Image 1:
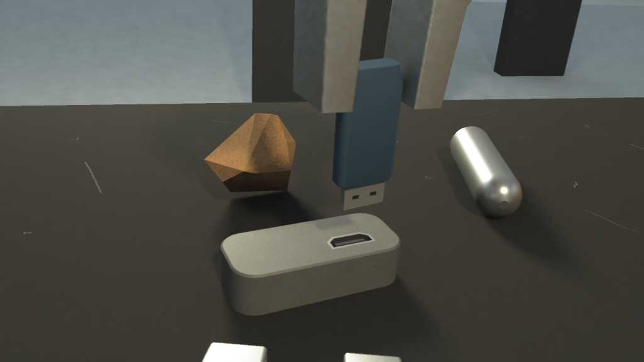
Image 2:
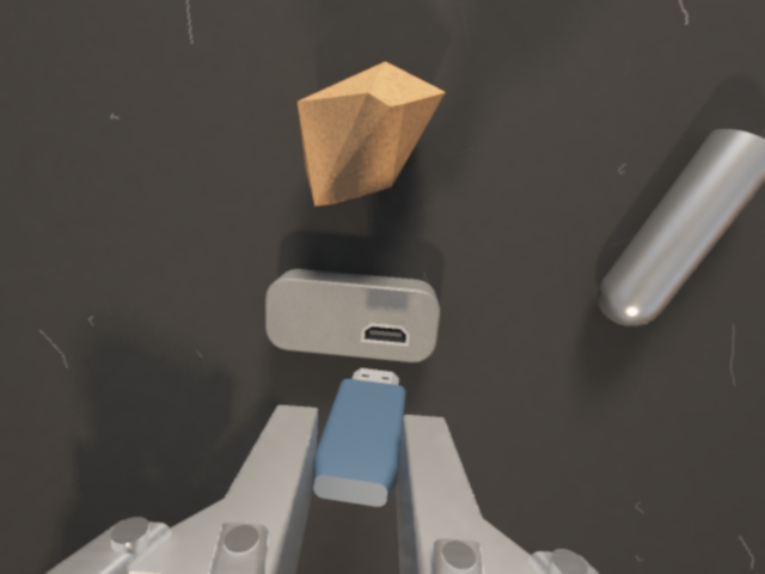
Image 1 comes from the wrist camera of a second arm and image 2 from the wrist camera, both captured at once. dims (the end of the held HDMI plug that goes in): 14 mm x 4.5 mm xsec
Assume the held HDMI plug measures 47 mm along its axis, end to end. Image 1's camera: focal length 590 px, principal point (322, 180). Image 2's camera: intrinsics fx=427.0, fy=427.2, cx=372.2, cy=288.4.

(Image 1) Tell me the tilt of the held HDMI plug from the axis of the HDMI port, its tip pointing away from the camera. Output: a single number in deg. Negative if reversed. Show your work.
If it were straight, the held HDMI plug would be seen about 62° from end-on
It's seen about 57° from end-on
Its tail end leans 62 - 57 = 5° closer to the camera, so its tip points farther from the camera
Final answer: 5
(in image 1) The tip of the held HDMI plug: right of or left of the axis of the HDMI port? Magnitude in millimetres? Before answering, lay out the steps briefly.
Tip at (360, 202), HDMI port at (349, 239)
Gap along the axis ≈ 18.4 mm
Pushed straight in, it lands at (355, 251)
Its miss has a component of 6.4 px right
Scale that way ≈ 2.95 px/mm
Offset = 6.4 / 2.95 = 2.2 mm
Final answer: Right, 2.2 mm
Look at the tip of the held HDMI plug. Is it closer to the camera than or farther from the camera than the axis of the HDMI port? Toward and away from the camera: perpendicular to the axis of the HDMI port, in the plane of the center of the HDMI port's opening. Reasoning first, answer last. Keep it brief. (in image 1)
Image 1: tip at (360, 202), HDMI port at (349, 239)
Image 2: tip at (376, 376), HDMI port at (385, 334)
Let g be the gap along the axis, d the offset away from image 1's camera, and s the offset to the right in image 1
s ≈ 2.2 mm
In image 1 it looks 12.1 mm out along the axis: 0.85 g + 0.52 d = 12.1
In image 2 it looks 13.2 mm out along the axis: 0.36 g - 0.82 d + 0.45 s = 13.2
Solving: g = 18.4 mm, d = -6.8 mm
Final answer: Closer
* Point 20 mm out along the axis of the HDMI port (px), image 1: (354, 188)
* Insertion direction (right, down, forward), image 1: [-0.06, 0.90, 0.44]
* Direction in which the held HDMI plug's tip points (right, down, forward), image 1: [-0.04, 0.85, 0.52]
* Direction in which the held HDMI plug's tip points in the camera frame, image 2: [0.13, -0.33, 0.94]
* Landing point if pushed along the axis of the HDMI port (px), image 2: (379, 352)
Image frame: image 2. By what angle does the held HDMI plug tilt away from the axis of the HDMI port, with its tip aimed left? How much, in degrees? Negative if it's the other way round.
-3
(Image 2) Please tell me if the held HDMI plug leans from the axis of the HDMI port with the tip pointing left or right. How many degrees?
Right, 3 deg
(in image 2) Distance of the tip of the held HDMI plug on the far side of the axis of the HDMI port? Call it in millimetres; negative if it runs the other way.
7.1
